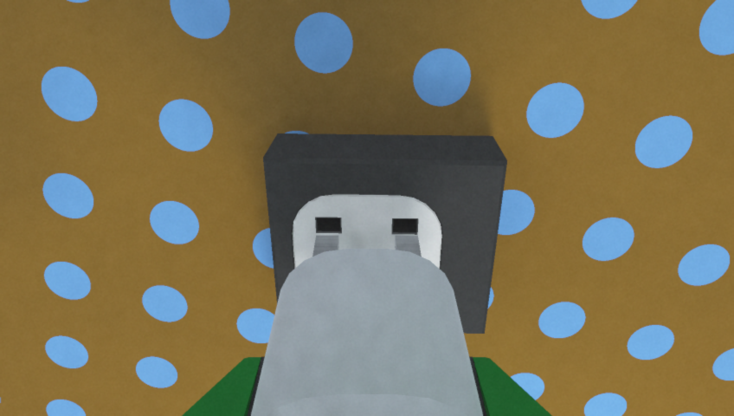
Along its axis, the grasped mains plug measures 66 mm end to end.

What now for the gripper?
Tilt the grasped mains plug's rear end 2 degrees to the left and 2 degrees nearer to the camera, pivoting on its tip. Move the grasped mains plug 1.8 mm nearer to the camera. Then push it straight in.
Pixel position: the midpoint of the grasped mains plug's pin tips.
(367, 267)
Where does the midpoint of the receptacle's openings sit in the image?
(366, 254)
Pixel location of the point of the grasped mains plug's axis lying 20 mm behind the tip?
(367, 314)
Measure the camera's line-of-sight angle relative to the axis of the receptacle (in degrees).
32
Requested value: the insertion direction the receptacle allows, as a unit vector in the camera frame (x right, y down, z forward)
[0.03, -0.45, 0.89]
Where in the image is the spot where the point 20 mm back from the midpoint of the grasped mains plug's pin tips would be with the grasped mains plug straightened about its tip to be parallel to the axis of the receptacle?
(364, 311)
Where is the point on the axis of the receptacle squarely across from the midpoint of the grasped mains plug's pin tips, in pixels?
(366, 262)
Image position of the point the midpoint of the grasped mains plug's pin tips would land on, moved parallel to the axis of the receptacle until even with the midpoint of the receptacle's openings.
(367, 259)
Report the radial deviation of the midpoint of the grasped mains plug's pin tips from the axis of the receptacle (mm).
1.9
